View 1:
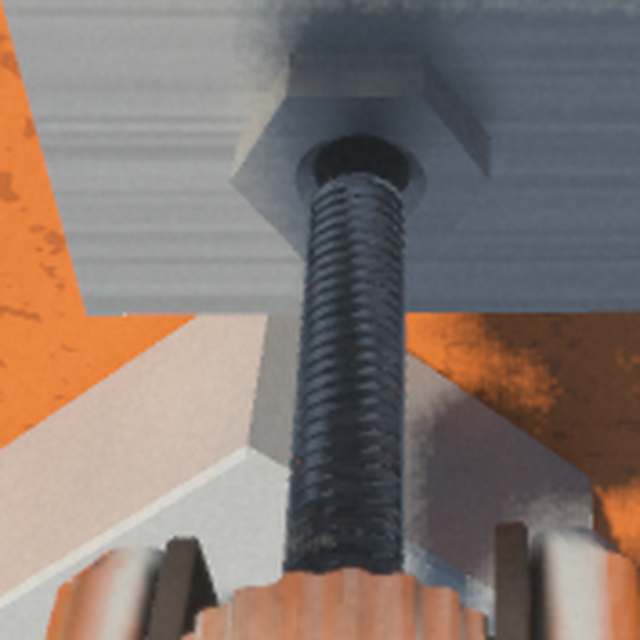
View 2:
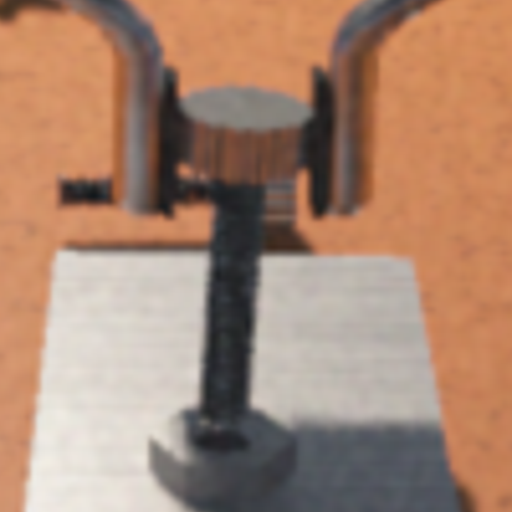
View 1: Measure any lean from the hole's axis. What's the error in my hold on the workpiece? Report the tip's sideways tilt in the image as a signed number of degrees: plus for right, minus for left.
-3°
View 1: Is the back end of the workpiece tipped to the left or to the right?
right
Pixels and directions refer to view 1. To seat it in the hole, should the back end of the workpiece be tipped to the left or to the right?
left
